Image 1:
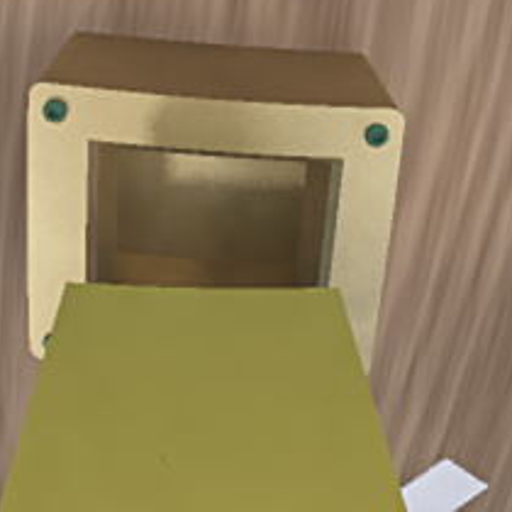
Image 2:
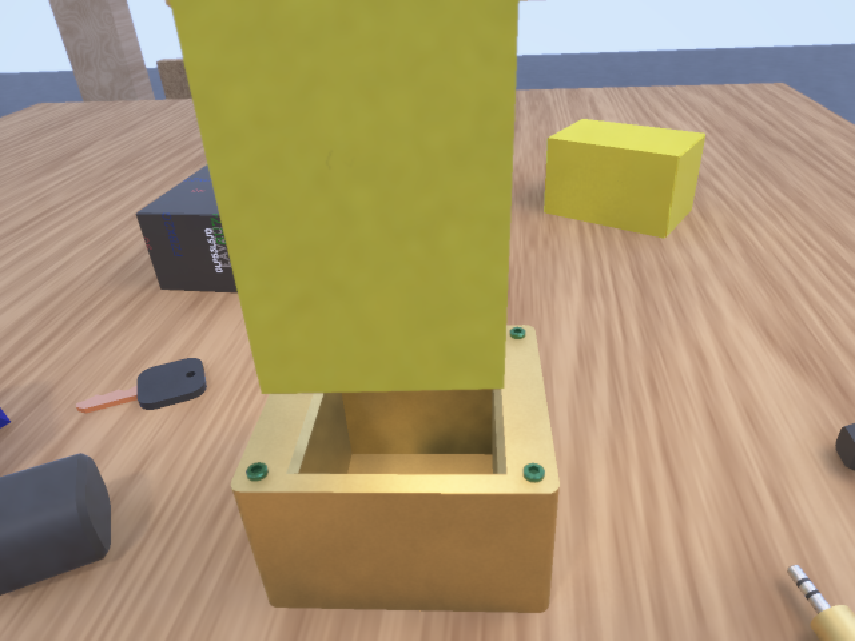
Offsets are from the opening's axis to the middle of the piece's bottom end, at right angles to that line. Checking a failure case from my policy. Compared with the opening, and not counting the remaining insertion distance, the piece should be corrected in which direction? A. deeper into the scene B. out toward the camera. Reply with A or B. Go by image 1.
B
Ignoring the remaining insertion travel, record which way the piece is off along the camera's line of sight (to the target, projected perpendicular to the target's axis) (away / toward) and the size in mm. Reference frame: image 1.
Away, 11 mm
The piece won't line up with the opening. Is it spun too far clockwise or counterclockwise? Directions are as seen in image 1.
It's spun 3° too far counterclockwise.
